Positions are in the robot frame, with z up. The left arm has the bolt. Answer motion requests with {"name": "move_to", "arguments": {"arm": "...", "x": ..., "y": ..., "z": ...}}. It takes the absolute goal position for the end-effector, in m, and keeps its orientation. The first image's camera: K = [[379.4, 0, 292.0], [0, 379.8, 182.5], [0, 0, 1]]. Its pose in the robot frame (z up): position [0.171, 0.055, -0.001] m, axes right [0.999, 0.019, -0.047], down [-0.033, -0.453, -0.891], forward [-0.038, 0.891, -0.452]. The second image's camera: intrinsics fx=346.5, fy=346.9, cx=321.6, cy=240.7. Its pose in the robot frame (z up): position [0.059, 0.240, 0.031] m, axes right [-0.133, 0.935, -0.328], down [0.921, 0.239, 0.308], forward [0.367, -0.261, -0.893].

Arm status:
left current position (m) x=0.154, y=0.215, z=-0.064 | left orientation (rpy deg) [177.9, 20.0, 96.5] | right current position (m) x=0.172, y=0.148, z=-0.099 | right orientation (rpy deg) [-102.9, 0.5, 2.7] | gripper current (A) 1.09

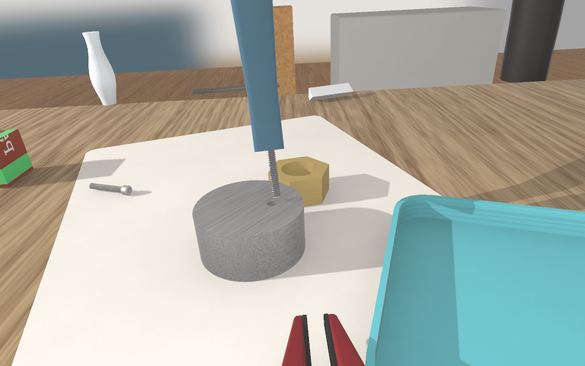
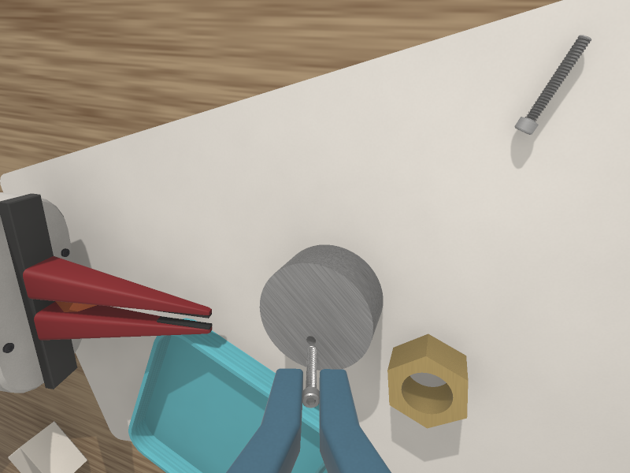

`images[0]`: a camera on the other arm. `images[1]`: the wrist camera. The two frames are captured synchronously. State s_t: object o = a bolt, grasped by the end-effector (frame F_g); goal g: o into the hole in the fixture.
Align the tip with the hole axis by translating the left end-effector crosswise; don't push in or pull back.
{"name": "move_to", "arguments": {"arm": "left", "x": 0.152, "y": 0.213, "z": -0.064}}
